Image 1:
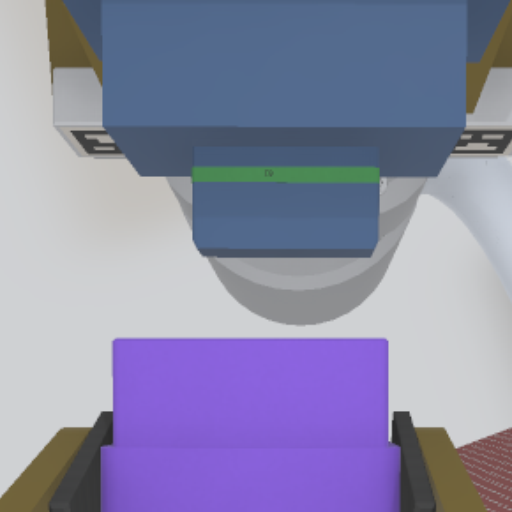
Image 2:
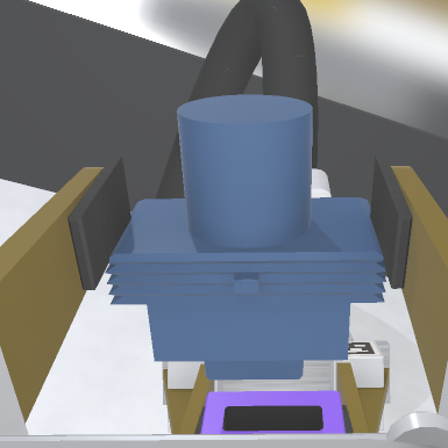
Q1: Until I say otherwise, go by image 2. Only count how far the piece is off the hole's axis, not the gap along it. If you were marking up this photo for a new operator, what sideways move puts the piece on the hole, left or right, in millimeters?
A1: Right, 4.1 mm
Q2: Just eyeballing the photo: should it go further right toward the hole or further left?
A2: It should go further right.
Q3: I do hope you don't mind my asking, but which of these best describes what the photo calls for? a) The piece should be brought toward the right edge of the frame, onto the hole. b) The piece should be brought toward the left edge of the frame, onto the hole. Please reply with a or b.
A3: a
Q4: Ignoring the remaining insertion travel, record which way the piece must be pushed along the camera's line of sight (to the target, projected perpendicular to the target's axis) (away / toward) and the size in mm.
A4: Toward, 4.4 mm
